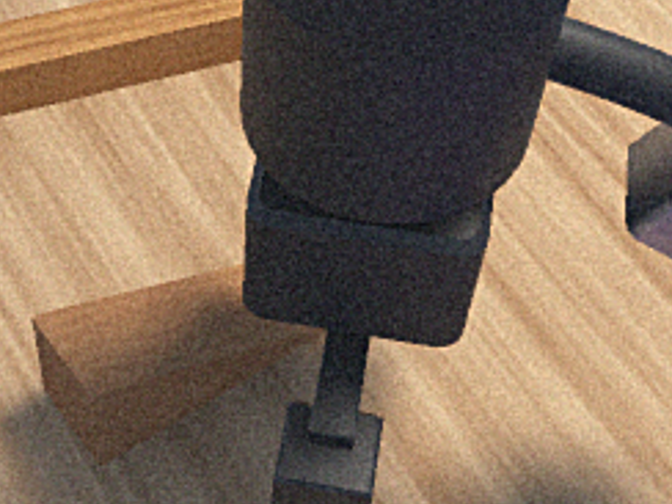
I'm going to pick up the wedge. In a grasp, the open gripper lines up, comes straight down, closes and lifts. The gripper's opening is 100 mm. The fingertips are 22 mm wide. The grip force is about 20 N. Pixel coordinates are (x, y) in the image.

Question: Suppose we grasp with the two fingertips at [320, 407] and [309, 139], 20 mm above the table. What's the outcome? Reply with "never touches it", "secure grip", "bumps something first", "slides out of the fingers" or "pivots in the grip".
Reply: never touches it
